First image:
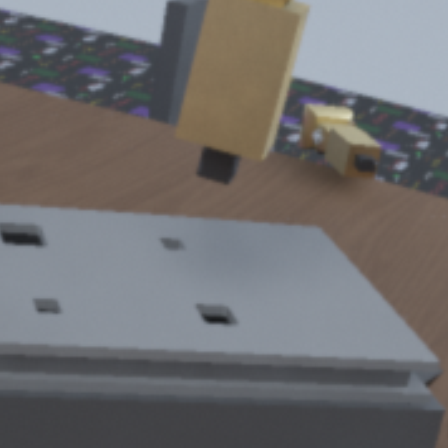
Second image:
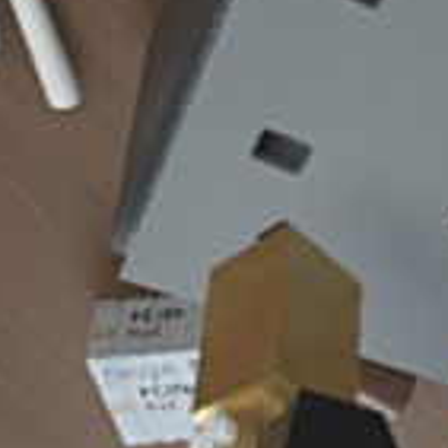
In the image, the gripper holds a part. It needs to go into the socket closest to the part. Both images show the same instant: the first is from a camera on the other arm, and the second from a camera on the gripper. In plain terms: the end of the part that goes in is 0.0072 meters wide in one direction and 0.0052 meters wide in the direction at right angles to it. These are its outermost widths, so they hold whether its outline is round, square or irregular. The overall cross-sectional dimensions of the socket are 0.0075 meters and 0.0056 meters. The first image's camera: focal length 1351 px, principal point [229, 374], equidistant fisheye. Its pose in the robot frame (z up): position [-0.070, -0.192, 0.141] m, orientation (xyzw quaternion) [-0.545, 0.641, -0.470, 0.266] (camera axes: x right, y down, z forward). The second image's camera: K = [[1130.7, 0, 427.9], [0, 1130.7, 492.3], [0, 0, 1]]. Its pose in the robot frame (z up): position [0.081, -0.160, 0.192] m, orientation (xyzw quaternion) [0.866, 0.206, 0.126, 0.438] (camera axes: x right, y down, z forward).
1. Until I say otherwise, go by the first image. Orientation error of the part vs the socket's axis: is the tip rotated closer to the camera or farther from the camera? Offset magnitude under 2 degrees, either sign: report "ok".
ok
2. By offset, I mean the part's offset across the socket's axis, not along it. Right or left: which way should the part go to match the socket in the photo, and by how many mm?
Right, 4 mm
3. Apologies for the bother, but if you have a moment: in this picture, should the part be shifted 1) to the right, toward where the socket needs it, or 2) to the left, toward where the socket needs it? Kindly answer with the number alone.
1
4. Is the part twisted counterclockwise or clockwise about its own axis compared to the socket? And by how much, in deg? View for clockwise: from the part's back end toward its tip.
25 degrees clockwise
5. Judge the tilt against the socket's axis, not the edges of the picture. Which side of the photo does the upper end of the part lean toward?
The right.
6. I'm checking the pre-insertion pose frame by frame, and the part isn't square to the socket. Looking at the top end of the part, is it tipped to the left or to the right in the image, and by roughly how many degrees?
To the right, about 4°
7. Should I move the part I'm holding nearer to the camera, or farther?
I should move it farther.
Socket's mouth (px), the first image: [216, 314]
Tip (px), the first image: [216, 175]
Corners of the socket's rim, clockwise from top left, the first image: [193, 303], [227, 305], [240, 325], [205, 323]
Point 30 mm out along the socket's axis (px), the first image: [250, 128]
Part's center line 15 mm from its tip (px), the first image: [241, 79]
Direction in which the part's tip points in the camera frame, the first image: [-0.24, 0.89, 0.39]
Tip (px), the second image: [289, 243]
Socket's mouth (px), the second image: [281, 152]
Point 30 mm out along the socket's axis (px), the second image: [272, 307]
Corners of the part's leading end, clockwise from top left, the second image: [254, 235], [285, 217], [324, 250], [293, 268]
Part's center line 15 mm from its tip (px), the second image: [281, 336]
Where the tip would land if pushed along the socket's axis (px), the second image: [295, 132]
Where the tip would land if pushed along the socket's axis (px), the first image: [192, 312]
